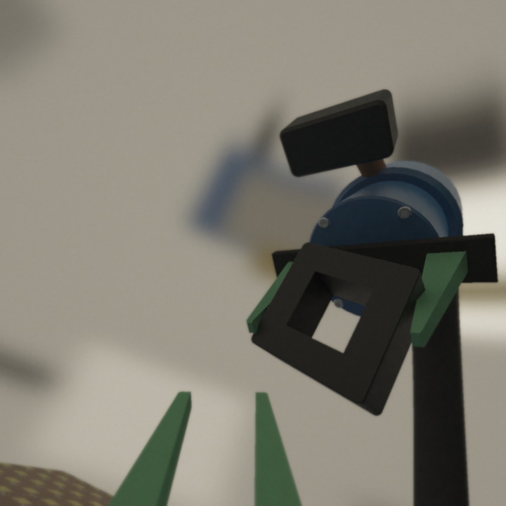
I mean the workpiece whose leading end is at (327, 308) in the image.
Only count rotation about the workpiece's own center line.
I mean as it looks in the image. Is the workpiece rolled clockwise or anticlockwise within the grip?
Clockwise
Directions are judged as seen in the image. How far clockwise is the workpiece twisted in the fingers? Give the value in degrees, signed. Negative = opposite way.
20
